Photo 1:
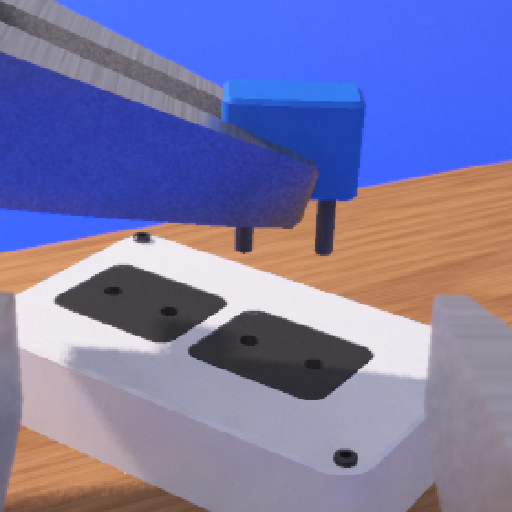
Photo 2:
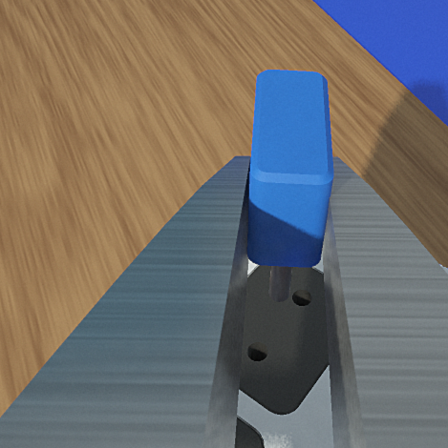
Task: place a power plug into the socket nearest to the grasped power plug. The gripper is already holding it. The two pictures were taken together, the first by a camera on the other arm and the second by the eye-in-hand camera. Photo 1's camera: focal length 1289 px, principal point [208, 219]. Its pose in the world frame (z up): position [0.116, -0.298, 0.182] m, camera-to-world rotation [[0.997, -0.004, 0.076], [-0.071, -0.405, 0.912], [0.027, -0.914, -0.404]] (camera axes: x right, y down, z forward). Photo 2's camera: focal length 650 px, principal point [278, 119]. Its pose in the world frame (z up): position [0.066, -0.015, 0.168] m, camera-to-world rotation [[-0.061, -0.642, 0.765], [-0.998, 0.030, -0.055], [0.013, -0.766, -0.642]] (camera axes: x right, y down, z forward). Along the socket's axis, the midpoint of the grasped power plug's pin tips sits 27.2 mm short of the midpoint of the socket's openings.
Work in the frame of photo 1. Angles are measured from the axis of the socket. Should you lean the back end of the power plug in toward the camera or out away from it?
away

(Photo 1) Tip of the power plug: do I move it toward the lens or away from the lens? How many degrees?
Toward the lens, 2°

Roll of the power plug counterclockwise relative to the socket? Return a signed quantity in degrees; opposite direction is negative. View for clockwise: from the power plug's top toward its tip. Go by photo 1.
35

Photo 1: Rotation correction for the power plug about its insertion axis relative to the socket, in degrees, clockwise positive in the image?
+35

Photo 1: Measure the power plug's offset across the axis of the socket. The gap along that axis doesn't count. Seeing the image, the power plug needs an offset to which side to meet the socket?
The right

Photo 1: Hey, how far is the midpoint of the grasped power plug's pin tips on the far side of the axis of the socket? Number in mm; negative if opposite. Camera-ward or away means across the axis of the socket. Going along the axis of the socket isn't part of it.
0.5

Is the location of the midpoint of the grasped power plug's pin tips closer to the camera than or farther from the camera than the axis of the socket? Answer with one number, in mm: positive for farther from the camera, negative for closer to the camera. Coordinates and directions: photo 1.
0.5
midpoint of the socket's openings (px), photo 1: [281, 352]
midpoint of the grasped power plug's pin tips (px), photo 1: [283, 251]
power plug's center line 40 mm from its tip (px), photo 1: [293, 94]
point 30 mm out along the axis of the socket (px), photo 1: [287, 242]
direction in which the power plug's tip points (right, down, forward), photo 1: [-0.03, 0.90, 0.44]
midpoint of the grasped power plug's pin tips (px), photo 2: [279, 258]
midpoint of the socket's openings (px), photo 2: [280, 323]
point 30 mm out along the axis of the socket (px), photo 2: [282, 247]
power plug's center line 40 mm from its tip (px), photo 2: [292, 121]
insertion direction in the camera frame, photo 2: [-0.01, 0.77, 0.64]
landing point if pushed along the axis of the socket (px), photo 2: [278, 326]
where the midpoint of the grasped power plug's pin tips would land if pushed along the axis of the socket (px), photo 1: [277, 351]
